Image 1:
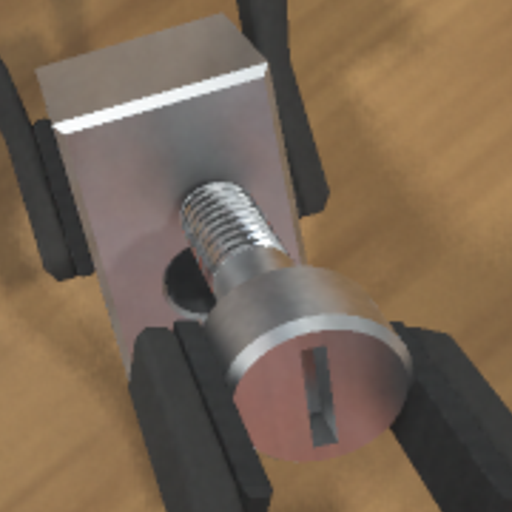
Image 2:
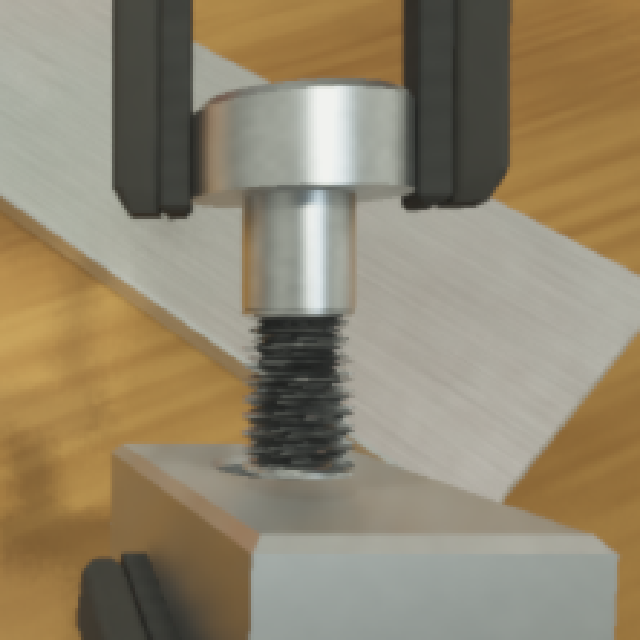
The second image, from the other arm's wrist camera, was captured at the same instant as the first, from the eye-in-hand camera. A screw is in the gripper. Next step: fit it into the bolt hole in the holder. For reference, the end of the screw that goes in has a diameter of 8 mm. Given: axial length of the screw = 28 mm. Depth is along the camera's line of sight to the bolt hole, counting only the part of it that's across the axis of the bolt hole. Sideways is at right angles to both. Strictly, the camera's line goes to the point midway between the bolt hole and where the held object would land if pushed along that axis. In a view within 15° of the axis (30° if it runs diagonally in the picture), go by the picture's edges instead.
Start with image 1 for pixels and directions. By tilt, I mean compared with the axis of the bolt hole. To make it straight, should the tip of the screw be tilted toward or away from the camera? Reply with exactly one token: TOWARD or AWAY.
AWAY

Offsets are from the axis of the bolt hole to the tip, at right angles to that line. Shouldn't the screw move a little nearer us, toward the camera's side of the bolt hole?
No
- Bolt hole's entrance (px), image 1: (210, 281)
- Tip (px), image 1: (216, 212)
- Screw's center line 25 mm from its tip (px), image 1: (307, 376)
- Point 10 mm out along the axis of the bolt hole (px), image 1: (237, 337)
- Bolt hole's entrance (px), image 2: (274, 467)
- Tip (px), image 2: (296, 471)
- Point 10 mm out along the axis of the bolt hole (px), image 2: (277, 348)
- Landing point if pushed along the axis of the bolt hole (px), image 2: (296, 490)
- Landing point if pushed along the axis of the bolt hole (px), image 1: (212, 205)

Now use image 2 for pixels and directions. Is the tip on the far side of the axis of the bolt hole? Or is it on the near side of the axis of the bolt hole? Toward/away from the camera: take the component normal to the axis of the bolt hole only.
Near side

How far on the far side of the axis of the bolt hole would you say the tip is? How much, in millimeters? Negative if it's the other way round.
-9.4
